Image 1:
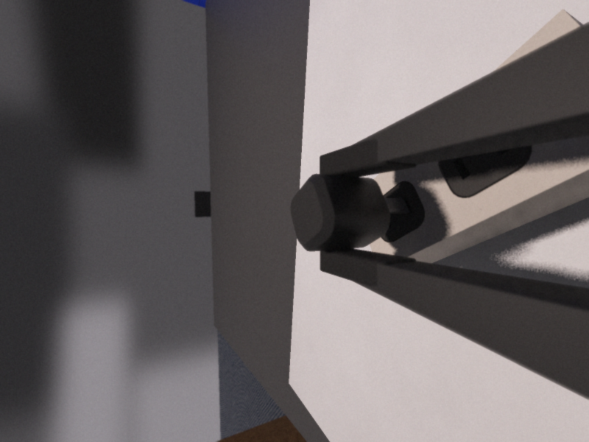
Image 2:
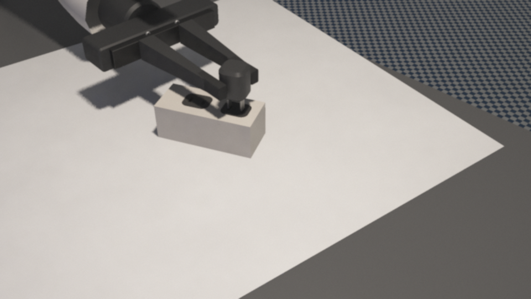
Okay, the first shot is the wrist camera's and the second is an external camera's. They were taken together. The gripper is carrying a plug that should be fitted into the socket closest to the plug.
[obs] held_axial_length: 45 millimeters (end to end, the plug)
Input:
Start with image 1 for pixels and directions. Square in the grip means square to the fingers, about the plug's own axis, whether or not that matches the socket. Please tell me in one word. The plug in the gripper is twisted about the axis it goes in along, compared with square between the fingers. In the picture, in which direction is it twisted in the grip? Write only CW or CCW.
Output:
CCW
